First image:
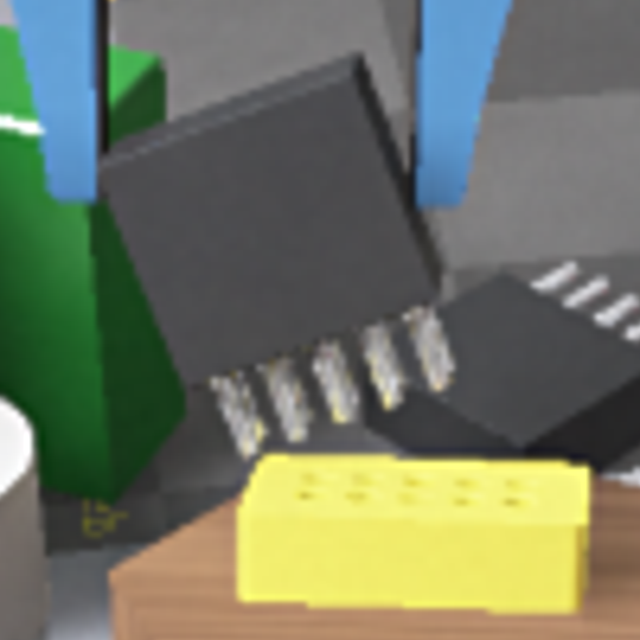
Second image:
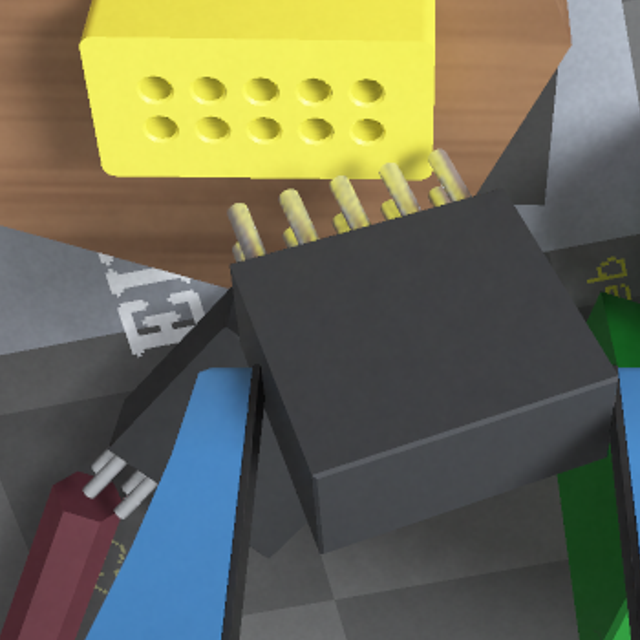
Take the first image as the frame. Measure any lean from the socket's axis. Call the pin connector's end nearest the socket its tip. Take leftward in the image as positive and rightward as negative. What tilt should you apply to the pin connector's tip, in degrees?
21°
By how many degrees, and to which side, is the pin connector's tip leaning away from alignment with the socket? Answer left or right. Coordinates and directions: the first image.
21 degrees, right
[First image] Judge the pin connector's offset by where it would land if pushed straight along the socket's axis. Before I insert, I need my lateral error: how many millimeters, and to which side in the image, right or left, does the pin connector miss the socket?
7.0 mm, left
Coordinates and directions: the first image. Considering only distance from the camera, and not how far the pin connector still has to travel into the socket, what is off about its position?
It is too far from the camera
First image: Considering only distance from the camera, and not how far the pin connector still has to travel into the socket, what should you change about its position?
Move it closer to the camera
